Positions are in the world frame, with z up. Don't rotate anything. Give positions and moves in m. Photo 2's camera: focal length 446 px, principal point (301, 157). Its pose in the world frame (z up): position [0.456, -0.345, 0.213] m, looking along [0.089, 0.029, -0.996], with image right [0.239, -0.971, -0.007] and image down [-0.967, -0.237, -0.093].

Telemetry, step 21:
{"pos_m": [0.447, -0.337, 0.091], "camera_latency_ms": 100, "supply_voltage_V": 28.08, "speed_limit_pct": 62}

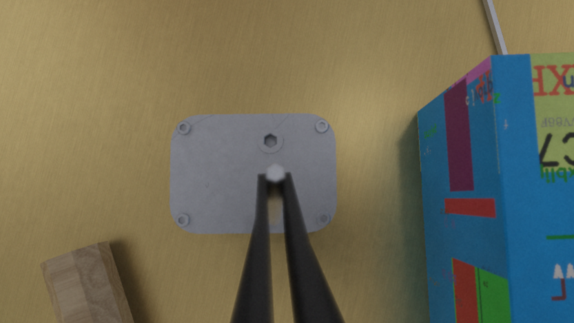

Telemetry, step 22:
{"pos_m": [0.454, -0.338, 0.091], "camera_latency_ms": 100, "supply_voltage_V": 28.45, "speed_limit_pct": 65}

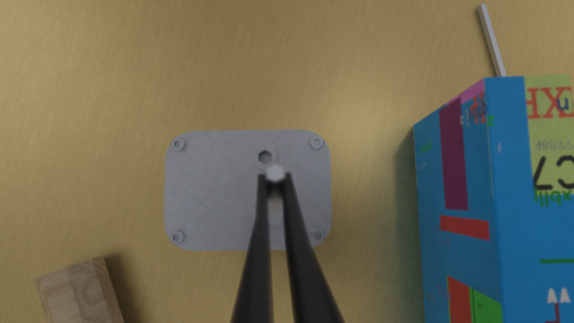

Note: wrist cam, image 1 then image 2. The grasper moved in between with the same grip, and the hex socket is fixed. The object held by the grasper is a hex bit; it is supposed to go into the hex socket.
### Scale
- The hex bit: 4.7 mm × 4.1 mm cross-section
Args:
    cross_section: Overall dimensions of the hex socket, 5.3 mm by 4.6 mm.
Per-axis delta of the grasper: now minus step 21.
[0.007, -0.001, 0.000]
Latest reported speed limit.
65%
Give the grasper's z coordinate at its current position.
0.091 m
